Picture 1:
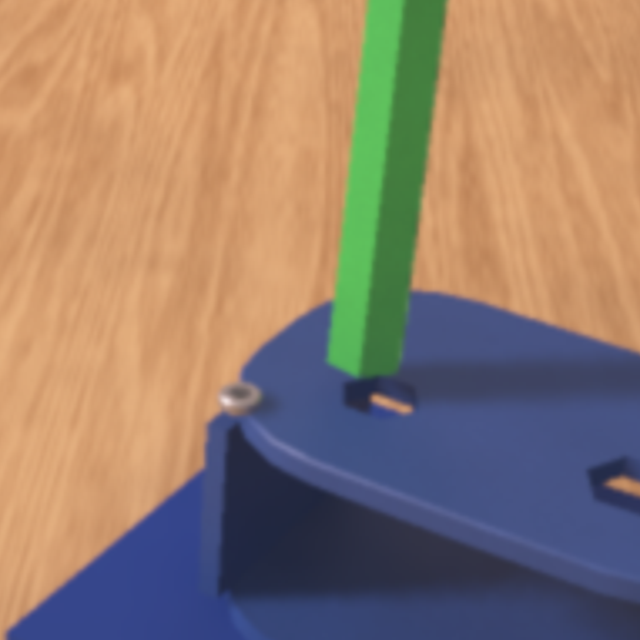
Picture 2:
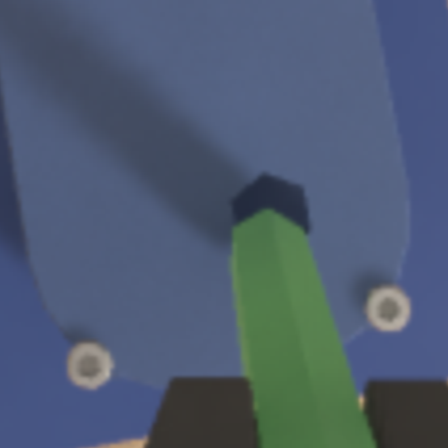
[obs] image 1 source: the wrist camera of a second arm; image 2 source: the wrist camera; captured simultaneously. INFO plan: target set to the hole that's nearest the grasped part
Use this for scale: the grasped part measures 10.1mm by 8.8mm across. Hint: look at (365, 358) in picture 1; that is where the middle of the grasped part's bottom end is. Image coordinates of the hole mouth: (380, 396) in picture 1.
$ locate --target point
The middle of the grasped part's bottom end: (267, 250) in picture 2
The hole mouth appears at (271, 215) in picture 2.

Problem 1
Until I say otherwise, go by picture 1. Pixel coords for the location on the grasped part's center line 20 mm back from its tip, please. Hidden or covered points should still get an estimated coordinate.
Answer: (382, 214)
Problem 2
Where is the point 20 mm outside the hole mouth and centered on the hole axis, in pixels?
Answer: (395, 256)
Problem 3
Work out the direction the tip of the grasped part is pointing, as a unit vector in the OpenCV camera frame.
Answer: [-0.11, 0.94, 0.33]
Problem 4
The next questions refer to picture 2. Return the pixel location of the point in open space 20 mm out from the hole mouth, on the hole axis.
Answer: (287, 253)
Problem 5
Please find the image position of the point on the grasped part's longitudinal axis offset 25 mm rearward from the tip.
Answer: (279, 307)
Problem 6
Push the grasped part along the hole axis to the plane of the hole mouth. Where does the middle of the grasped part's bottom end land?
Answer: (265, 243)
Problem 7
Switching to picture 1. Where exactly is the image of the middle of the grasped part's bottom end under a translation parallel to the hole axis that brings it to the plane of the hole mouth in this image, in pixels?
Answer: (362, 383)
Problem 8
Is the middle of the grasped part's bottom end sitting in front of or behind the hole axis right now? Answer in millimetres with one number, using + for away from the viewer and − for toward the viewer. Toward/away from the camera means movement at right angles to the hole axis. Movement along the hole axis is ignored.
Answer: 3
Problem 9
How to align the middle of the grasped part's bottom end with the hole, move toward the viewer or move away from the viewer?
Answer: Toward
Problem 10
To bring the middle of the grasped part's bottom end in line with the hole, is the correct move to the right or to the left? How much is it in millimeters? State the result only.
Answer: 2 mm right
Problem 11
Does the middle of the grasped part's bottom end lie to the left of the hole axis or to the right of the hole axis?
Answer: Left
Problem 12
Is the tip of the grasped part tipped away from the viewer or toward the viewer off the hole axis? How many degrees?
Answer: 2° toward
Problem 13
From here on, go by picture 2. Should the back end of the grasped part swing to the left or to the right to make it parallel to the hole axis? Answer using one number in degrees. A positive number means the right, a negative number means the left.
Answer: 2
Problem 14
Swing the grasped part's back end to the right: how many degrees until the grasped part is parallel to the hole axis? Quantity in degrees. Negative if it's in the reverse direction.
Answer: 2
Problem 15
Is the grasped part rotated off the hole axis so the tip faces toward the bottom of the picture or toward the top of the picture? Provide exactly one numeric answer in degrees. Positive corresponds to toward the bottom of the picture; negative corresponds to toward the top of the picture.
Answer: 0
